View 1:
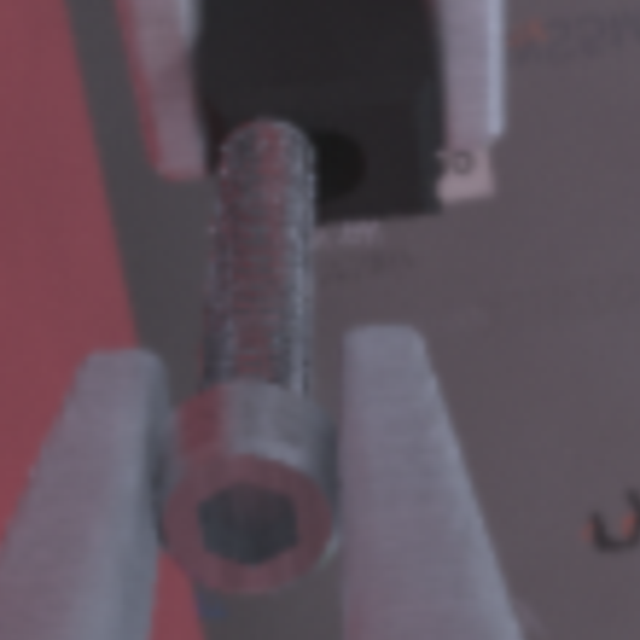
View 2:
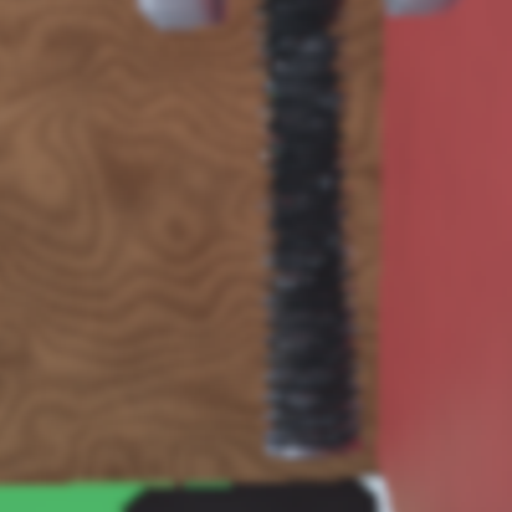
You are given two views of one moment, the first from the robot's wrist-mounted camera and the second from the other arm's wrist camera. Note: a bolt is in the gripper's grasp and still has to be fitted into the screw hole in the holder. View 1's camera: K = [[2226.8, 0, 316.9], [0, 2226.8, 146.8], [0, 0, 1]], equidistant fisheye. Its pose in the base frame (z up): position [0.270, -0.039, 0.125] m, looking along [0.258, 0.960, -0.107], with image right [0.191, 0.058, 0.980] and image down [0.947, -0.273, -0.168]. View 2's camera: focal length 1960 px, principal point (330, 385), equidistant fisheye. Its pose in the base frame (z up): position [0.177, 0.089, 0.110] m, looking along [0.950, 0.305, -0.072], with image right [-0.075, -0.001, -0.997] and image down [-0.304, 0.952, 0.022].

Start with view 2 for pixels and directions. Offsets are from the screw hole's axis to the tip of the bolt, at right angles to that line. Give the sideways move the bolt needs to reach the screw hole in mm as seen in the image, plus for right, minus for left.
-4 mm
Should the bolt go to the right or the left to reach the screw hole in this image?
The left
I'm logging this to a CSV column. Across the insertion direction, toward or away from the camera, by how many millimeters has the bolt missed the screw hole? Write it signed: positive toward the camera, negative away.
4
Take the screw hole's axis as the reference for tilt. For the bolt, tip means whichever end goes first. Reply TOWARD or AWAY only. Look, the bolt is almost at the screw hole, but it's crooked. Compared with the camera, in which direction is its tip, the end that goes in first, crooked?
AWAY
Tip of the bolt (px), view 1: (266, 159)
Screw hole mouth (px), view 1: (316, 167)
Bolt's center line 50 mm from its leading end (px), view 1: (248, 509)
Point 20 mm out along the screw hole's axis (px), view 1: (328, 344)
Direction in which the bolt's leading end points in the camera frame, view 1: [0.00, -0.45, 0.90]
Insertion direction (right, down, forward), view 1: [-0.05, -0.70, 0.71]
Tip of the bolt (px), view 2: (315, 450)
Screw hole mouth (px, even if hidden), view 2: (268, 493)
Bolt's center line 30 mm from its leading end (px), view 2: (302, 57)
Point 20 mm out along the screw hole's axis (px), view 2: (260, 247)
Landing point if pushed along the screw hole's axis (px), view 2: (316, 483)
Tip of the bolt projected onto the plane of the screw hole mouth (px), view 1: (265, 138)
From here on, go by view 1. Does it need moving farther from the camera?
Yes.
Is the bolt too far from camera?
No
